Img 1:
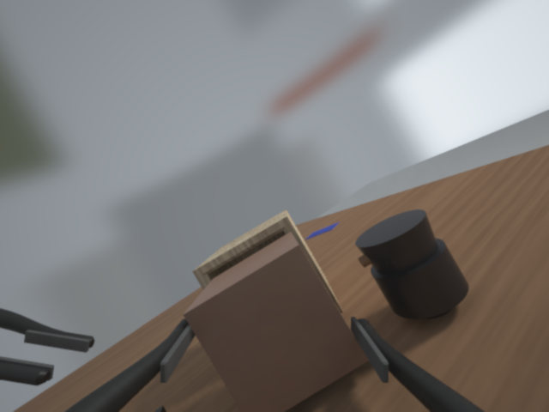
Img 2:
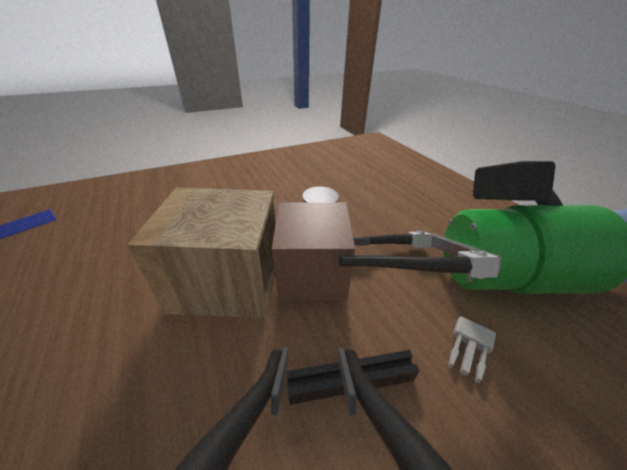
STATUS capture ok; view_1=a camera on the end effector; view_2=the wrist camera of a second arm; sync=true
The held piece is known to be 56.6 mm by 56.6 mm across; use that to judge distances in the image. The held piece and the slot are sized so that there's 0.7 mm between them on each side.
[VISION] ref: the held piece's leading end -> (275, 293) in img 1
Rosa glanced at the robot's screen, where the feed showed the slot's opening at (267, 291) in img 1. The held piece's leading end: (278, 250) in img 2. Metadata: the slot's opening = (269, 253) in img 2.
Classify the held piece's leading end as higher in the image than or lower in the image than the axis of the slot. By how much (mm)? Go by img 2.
Higher, 2 mm
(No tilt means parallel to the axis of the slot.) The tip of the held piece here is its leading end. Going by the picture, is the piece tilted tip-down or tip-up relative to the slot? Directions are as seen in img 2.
tip-down
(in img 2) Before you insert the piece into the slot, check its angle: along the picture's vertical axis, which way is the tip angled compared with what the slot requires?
Down
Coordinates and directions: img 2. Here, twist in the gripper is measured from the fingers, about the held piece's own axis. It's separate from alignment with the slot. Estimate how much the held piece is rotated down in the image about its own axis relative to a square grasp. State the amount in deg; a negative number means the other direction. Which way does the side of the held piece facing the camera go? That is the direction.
31.2
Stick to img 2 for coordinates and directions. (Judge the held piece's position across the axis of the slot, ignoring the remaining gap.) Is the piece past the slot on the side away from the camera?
Yes
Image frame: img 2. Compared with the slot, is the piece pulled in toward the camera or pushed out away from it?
Pushed out
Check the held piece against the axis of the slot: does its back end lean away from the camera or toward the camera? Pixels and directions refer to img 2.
Away
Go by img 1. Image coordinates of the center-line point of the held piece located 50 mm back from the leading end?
(275, 330)
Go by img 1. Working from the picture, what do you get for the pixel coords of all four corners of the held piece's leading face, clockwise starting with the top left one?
(213, 278), (290, 231), (337, 309), (260, 356)
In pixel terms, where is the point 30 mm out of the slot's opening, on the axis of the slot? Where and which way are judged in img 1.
(263, 311)
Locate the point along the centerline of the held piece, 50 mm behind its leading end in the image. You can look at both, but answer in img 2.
(339, 250)
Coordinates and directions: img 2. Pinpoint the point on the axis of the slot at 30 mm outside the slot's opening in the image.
(307, 254)
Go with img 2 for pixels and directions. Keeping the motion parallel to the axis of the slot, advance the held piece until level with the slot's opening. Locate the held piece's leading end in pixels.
(271, 250)
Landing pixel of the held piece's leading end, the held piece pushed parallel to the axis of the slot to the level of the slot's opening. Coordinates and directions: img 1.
(275, 290)
